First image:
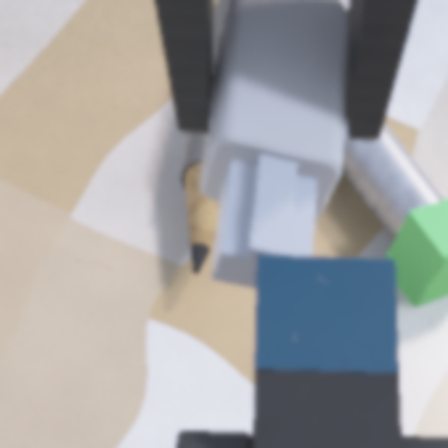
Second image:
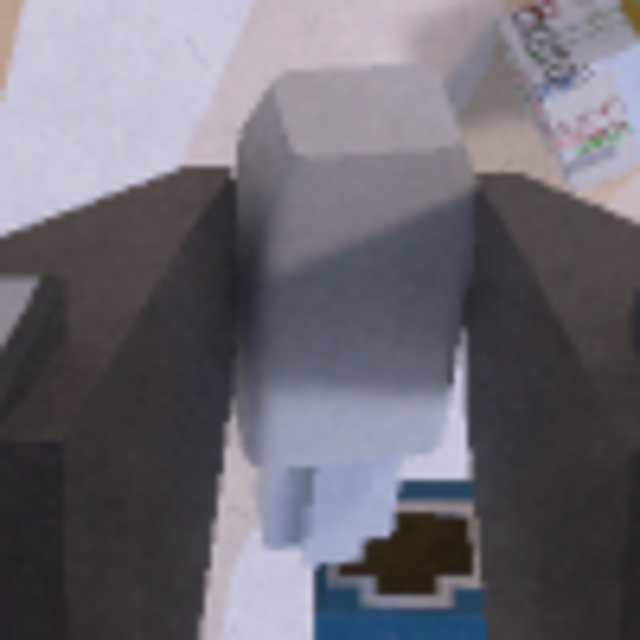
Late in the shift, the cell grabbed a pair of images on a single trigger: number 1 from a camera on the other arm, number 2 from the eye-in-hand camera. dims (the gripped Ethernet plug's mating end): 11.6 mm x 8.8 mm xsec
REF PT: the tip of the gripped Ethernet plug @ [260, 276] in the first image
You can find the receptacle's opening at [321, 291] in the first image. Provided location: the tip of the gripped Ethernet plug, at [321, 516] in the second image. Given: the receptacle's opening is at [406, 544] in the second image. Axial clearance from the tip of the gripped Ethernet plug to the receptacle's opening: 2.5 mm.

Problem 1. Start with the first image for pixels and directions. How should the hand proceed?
Swing the gripped Ethernet plug's rear end 3.8 degrees left, pivoting on its tip. Roll it 12.1 degrees clockwise, as seen from its rear end. Shift the gripped Ethernet plug 7.8 mm right and 0.6 mm closer to the camera. Then slide it straight in.
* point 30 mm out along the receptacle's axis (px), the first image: [319, 107]
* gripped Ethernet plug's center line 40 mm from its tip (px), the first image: [282, 43]
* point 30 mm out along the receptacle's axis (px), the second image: [418, 313]
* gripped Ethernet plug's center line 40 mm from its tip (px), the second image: [357, 189]
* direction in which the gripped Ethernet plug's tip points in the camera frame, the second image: [-0.09, 0.75, 0.66]
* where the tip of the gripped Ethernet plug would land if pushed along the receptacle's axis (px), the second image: [321, 534]
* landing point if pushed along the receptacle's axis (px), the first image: [259, 293]
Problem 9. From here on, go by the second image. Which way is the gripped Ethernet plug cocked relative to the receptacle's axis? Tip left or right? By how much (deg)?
left, 3.8 degrees
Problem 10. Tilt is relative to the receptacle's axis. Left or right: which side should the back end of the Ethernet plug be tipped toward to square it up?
Left
